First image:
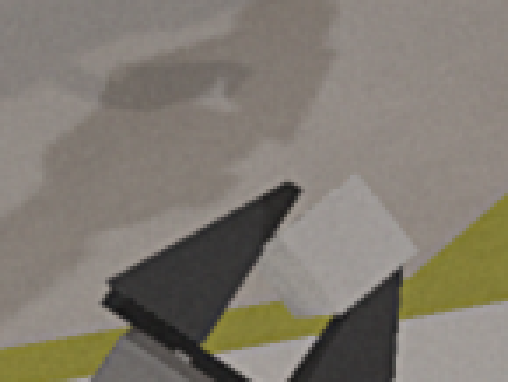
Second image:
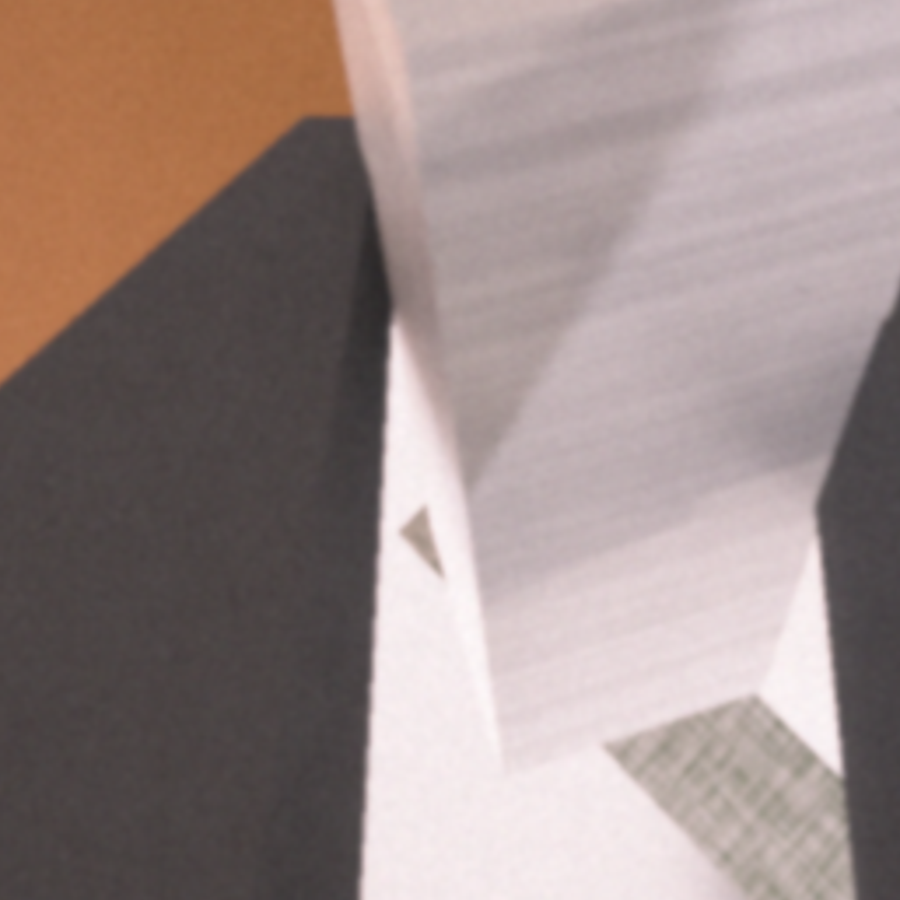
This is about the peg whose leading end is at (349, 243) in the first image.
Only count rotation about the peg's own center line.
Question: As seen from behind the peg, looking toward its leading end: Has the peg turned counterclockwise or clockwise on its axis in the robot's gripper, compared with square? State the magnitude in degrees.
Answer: 17 deg counterclockwise
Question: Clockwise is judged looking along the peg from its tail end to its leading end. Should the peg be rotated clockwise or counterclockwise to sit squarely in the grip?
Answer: clockwise
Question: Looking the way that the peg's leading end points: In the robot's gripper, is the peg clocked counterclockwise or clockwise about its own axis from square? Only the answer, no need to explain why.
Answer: counterclockwise
